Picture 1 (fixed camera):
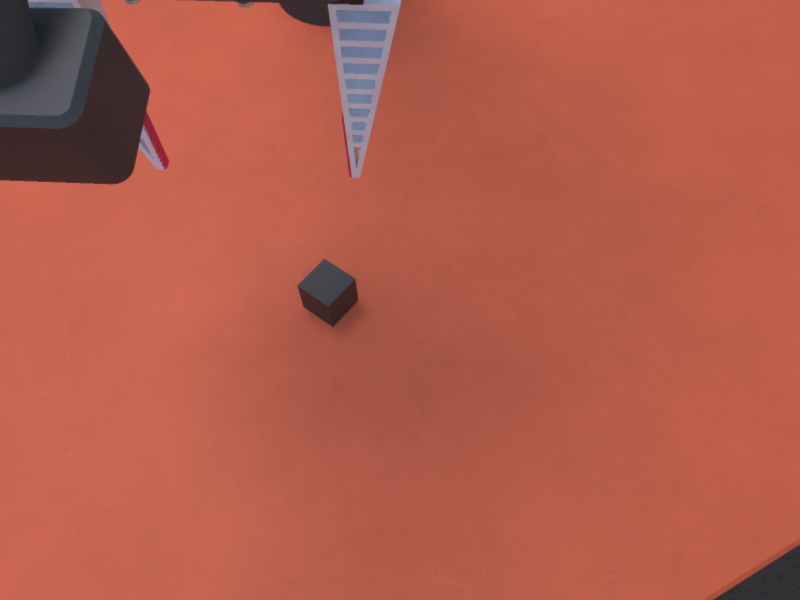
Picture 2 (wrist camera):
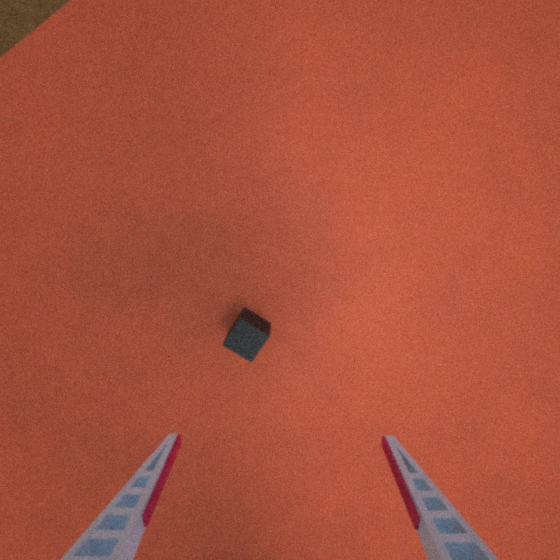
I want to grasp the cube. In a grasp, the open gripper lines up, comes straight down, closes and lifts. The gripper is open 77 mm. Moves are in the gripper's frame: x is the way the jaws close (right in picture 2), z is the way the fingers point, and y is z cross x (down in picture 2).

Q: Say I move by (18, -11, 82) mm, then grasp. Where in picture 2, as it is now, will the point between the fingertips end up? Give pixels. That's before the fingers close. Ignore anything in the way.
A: (311, 329)

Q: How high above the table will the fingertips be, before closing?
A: 10 mm

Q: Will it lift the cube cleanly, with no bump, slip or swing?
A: No.

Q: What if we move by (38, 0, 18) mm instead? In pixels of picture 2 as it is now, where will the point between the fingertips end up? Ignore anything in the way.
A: (368, 411)
